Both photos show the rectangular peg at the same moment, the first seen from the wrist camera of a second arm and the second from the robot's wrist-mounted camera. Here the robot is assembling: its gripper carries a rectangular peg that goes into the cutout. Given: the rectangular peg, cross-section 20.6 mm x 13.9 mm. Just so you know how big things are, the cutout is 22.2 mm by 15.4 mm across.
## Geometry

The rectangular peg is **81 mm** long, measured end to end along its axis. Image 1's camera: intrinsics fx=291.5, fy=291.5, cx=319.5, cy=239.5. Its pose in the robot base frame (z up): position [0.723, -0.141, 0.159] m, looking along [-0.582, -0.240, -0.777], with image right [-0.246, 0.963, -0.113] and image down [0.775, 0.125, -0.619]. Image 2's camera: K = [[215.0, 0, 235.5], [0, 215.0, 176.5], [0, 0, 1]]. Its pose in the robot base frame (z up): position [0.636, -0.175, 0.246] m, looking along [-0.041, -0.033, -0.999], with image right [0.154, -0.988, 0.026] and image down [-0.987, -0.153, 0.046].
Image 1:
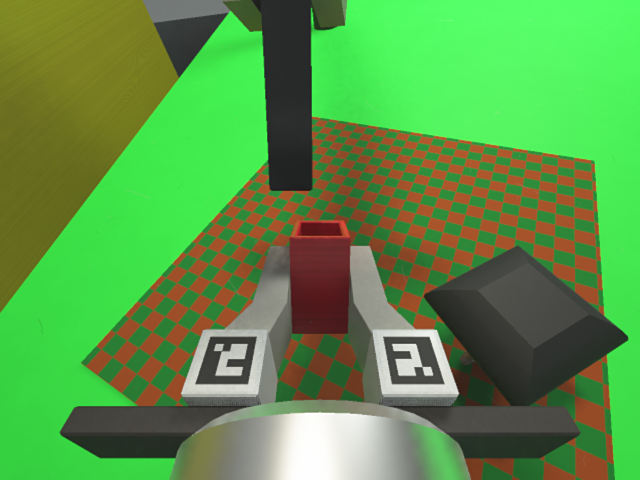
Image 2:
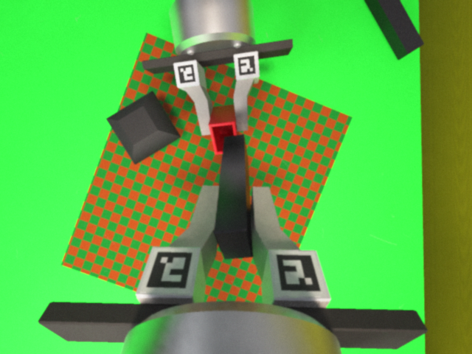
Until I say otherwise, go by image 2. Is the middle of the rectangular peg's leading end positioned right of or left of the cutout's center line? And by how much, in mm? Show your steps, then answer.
Leading end at (236, 147), cutout at (224, 139)
Gap along the axis ≈ 14.6 mm
Pushed straight in, it lands at (236, 137)
Its miss has a component of 12.3 px right
Scale that way ≈ 1.29 px/mm
Offset = 12.3 / 1.29 = 9.5 mm
Answer: 9.5 mm right
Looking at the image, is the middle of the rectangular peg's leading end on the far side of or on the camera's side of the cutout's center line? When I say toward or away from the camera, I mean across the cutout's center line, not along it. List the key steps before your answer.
Image 2: leading end at (236, 147), cutout at (224, 139)
Image 1: leading end at (292, 188), cutout at (319, 227)
Let g be the gap along the axis, d the offset away from image 2's camera, and s the offset to the right in image 2
s ≈ 9.5 mm
In image 2 it looks 4.9 mm out along the axis: 0.49 g + 0.87 d - 0.05 s = 4.9
In image 1 it looks 14.2 mm out along the axis: 0.97 g + 0.23 d + 0.05 s = 14.2
Solving: g = 14.6 mm, d = -2.1 mm
Answer: Camera's side
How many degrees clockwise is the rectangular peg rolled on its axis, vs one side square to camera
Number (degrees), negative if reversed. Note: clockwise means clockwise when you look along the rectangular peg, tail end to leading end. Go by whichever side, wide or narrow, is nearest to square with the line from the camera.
-11
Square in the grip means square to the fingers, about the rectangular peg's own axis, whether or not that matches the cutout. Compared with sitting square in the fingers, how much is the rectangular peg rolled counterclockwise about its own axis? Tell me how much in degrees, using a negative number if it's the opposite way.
11
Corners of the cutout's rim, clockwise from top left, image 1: (301, 221), (338, 221), (343, 235), (296, 235)
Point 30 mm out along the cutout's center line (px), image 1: (319, 142)
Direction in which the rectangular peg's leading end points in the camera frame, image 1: [0.00, 0.96, 0.27]
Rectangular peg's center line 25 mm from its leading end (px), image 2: (236, 168)
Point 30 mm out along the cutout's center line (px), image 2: (222, 161)
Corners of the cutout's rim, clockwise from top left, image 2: (212, 127), (232, 125), (236, 150), (217, 152)
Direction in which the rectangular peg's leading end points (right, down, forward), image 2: [0.01, -0.63, 0.78]
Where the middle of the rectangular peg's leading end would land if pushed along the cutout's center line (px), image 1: (293, 227)
